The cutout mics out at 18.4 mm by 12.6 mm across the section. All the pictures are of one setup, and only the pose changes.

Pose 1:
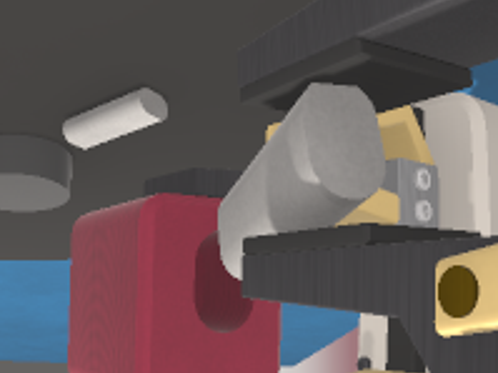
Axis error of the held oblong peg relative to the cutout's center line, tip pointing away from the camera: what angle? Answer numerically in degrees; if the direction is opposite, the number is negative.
14
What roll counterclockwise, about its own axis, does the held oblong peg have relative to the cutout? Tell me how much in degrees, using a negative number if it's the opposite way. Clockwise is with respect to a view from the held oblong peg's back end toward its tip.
1
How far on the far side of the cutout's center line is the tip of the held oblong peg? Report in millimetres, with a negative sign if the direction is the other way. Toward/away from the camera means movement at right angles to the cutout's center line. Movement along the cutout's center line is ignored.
0.8

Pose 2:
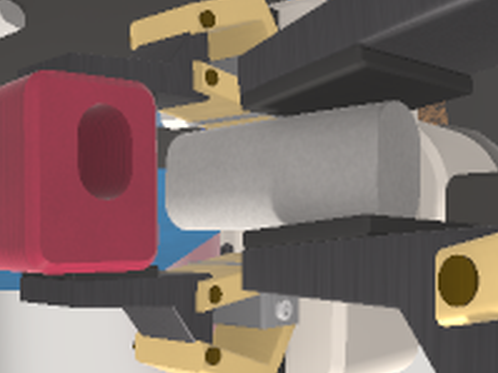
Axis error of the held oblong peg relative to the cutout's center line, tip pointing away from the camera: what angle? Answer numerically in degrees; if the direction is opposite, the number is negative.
0
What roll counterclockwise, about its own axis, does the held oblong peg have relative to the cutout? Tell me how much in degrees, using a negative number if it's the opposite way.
-5
